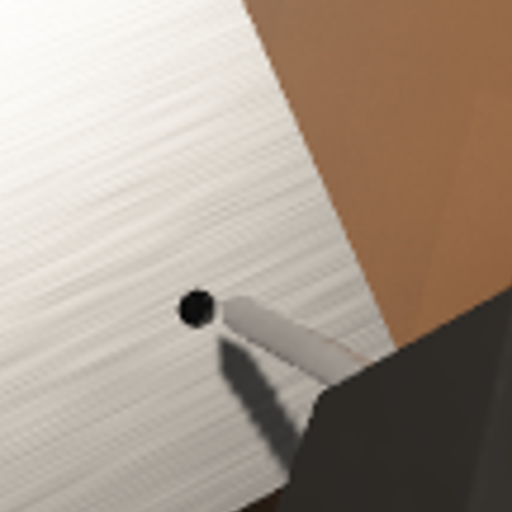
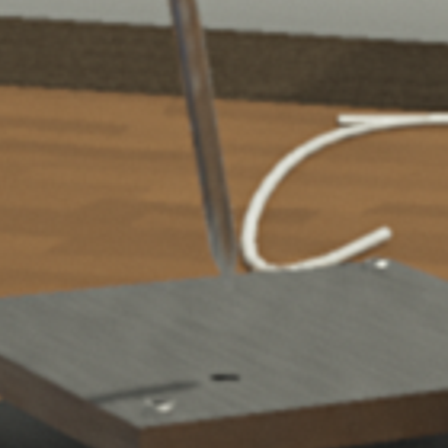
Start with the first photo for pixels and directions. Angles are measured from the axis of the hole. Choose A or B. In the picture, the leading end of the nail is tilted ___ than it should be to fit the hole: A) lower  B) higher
B
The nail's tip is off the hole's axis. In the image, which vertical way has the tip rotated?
Up
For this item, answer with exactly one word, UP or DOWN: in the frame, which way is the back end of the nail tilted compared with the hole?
DOWN
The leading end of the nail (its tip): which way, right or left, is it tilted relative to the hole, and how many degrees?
Left, 9.5°
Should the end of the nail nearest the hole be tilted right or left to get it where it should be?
right
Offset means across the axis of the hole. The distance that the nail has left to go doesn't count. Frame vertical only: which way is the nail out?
Toward the top
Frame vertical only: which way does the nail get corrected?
Toward the bottom
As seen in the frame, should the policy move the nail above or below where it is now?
Below
